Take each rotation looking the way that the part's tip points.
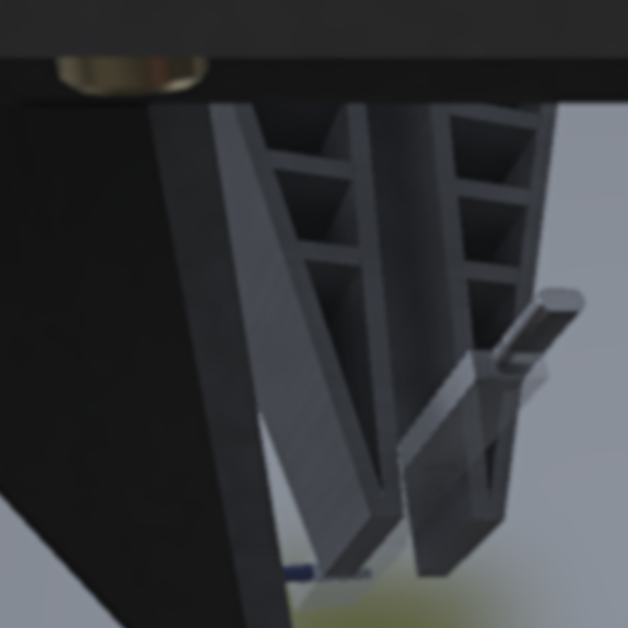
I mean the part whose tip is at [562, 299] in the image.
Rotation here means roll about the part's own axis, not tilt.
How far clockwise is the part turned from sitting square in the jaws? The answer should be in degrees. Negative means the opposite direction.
+6
